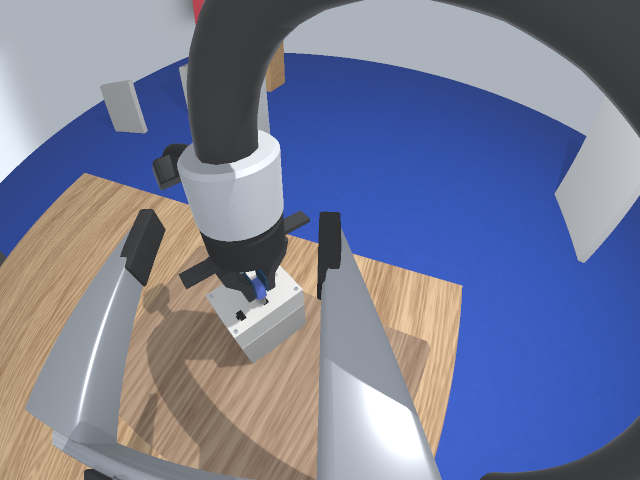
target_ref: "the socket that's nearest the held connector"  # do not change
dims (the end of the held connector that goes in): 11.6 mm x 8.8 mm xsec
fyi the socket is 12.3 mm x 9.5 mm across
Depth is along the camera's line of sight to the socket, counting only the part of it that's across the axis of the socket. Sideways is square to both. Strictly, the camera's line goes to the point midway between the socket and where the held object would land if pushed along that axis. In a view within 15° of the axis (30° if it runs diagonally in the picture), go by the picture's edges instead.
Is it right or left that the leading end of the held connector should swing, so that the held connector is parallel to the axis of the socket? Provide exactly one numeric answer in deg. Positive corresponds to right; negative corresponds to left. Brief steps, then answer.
Leading end at (261, 300)
30 mm back along its center line: (257, 285)
If it were straight, that would be at (256, 287)
The difference has a component of 1.0 px right
At about 0.97 px/mm, that's 1.0 / 0.97 = 1.0 mm
Its upper end leans asin(1.0 / 30) = 2° that way, so its leading end points left
So: 2
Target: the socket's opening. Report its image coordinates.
(263, 300)
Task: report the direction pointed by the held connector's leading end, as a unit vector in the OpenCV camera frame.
[-0.03, 0.69, 0.72]
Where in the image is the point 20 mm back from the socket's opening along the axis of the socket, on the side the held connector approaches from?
(260, 291)
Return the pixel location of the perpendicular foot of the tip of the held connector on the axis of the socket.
(263, 299)
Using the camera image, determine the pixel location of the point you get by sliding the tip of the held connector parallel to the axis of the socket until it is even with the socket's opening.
(261, 301)
